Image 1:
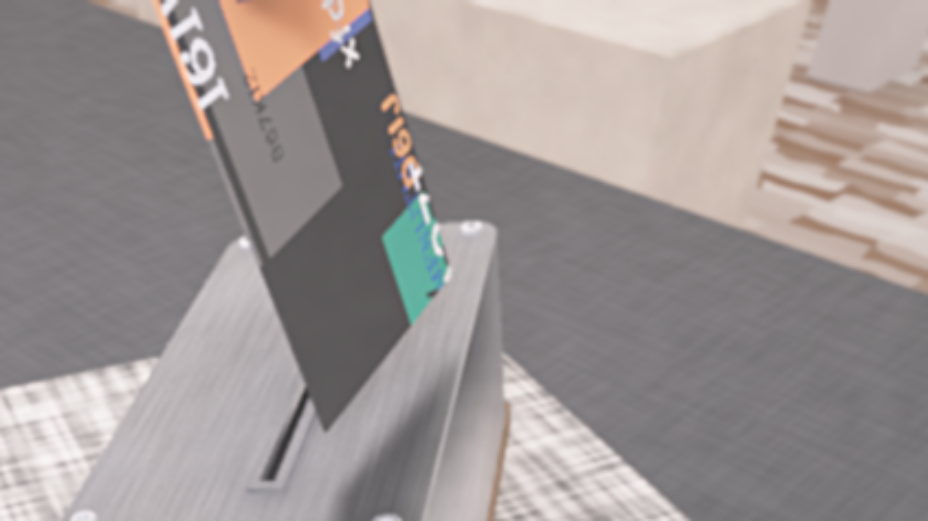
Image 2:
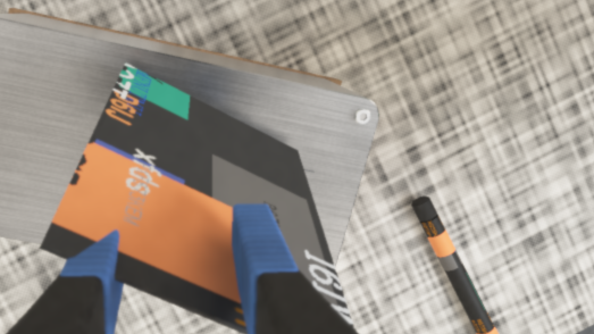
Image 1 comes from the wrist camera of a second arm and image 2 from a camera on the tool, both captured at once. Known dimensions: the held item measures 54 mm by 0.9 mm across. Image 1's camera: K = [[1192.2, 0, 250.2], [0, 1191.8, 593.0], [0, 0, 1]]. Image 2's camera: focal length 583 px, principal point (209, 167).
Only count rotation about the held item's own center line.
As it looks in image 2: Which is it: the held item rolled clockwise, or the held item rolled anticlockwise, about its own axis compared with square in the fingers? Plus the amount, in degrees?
clockwise, 27 deg
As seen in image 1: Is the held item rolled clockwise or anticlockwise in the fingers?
clockwise
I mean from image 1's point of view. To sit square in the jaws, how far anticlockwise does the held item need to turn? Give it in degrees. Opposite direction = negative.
27
